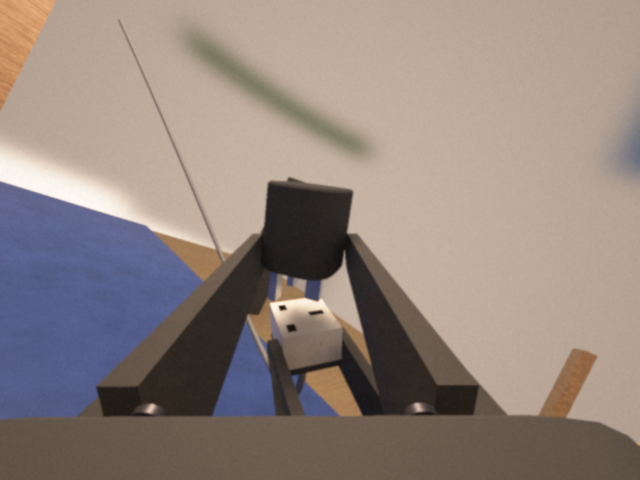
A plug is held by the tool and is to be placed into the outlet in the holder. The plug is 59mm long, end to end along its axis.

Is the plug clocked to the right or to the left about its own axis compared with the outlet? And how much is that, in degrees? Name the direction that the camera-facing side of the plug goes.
Left, 38°
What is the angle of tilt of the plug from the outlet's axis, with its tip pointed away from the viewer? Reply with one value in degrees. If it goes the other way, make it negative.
-2
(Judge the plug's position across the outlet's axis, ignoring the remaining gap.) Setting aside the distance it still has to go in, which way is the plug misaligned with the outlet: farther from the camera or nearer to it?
Nearer
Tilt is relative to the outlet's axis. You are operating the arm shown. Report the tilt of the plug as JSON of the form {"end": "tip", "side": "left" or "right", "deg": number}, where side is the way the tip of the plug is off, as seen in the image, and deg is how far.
{"end": "tip", "side": "left", "deg": 7}
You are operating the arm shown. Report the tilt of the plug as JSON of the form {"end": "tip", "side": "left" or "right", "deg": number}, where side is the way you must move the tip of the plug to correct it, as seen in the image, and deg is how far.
{"end": "tip", "side": "right", "deg": 7}
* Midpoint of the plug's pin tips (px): [299, 295]
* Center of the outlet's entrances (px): [303, 314]
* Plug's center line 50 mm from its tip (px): [310, 203]
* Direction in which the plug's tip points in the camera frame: [-0.12, 0.97, 0.21]
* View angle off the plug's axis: 66°
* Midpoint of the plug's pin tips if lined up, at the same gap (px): [303, 294]
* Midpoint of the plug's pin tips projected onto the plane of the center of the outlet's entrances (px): [299, 316]
